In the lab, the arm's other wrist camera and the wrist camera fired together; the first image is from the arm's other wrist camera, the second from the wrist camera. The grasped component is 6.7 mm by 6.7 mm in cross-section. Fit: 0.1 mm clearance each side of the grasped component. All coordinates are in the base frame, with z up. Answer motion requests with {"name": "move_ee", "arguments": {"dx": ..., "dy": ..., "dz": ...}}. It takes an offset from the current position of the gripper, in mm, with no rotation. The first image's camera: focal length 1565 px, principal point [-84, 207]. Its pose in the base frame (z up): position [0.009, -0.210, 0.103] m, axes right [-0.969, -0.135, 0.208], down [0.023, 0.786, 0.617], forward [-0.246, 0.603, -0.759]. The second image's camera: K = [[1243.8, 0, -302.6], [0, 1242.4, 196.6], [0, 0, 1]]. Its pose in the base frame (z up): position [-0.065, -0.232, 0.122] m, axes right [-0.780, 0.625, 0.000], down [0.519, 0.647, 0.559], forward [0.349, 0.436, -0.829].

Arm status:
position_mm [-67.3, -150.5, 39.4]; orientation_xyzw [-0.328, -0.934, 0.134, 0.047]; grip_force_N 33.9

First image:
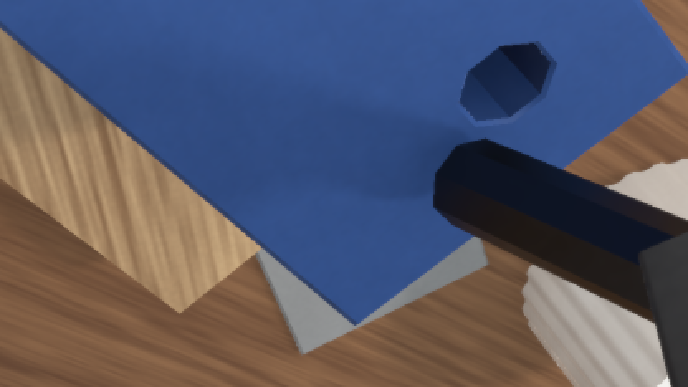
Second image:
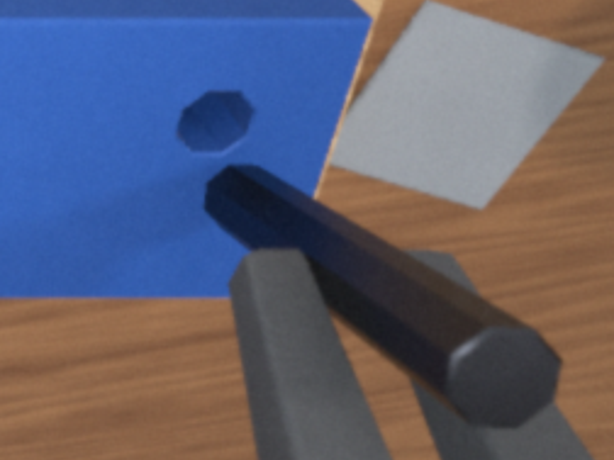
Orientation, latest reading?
[-0.328, -0.934, 0.134, 0.047]
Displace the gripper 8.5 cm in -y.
{"name": "move_ee", "arguments": {"dx": 0.0, "dy": -85.0, "dz": 0.0}}
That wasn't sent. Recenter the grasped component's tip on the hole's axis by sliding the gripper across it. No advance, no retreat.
{"name": "move_ee", "arguments": {"dx": -2.0, "dy": -7.4, "dz": 0.0}}
